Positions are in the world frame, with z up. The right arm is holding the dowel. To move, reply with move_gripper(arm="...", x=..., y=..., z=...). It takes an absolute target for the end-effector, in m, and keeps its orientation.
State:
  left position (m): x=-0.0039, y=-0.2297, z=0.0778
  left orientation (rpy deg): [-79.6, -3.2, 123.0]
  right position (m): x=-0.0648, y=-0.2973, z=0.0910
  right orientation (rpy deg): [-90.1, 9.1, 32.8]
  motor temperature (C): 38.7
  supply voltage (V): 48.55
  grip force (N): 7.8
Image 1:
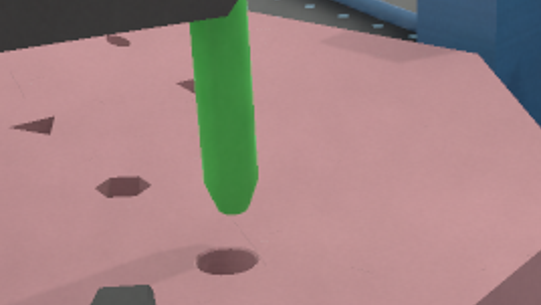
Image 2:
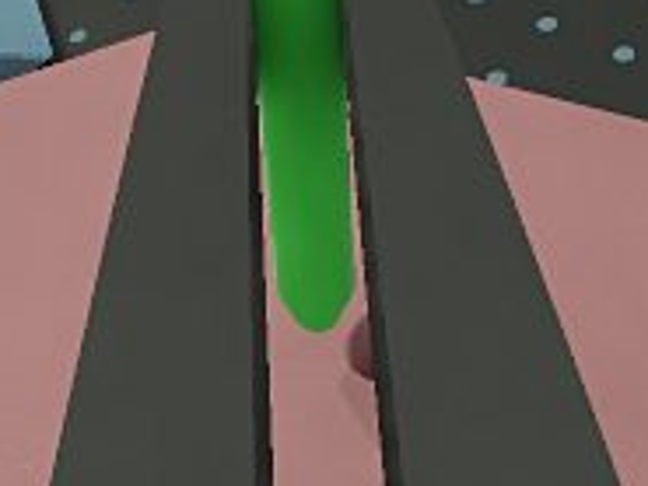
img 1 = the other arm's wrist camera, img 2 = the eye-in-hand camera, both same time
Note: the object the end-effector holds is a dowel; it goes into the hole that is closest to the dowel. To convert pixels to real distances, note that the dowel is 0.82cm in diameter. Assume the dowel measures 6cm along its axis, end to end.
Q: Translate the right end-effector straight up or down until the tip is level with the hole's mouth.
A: move_gripper(arm="right", x=-0.0648, y=-0.2973, z=0.0852)
